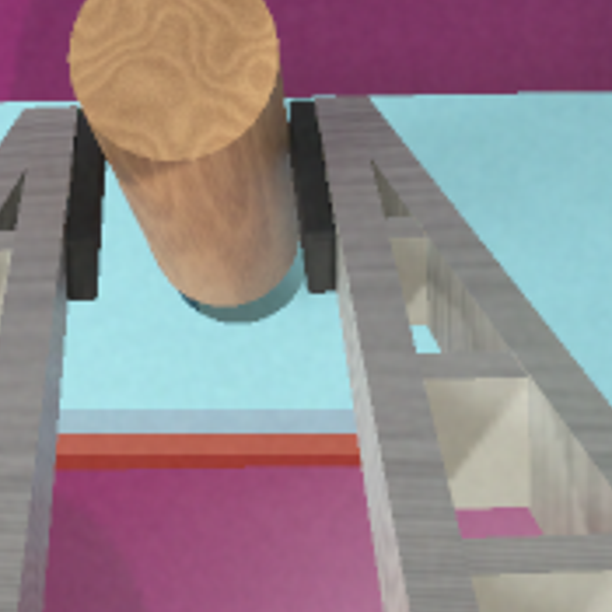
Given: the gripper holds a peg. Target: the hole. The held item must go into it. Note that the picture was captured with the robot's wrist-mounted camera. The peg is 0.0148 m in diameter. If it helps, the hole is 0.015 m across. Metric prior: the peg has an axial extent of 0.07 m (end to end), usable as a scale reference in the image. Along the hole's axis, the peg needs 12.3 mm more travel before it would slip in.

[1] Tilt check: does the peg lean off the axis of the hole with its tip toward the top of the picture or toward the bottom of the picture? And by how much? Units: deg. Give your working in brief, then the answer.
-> Tip at x=224, y=227
50 mm back along its center line: x=191, y=116
If it were straight, that would be at x=155, y=125
The difference has a component of 8.7 px toward the top of the picture
At about 12.92 px/mm, that's 8.7 / 12.92 = 0.7 mm
Its back end leans asin(0.7 / 50) = 1° that way, so its tip points toward the bottom of the picture
Answer: down, 1°

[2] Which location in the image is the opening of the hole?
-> x=237, y=247

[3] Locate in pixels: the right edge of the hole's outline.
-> x=311, y=245

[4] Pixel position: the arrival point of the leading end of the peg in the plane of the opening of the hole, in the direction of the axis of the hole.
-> x=237, y=246

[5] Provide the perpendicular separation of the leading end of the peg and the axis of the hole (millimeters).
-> 0.1 mm
